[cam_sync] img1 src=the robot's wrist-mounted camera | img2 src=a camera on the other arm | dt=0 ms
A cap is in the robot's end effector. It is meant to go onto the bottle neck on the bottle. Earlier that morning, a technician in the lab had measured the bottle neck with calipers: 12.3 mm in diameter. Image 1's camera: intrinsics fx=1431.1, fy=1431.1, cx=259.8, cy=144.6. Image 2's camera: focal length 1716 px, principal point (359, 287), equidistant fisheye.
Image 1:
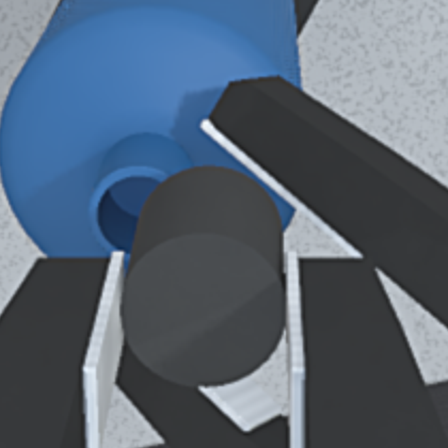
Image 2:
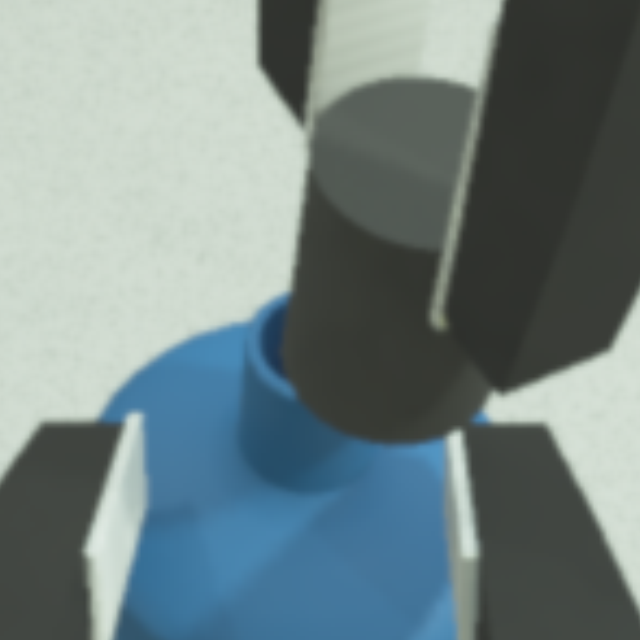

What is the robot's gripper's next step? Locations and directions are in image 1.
Shift the cap 8 mm left and 2 mm farther from the camera. Then slide it straight on.
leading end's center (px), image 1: (210, 234)
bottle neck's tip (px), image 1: (139, 216)
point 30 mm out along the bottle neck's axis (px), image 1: (114, 326)
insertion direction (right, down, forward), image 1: [0.00, -0.31, 0.95]
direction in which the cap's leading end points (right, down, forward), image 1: [0.00, -0.29, 0.96]
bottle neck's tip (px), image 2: (320, 342)
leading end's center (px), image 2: (389, 360)
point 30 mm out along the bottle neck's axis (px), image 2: (357, 69)
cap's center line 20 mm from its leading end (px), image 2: (428, 175)
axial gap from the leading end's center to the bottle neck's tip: 7 mm
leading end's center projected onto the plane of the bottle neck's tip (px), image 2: (378, 416)
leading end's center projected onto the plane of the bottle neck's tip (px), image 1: (212, 211)

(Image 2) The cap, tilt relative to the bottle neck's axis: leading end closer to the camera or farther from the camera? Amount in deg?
0 degrees
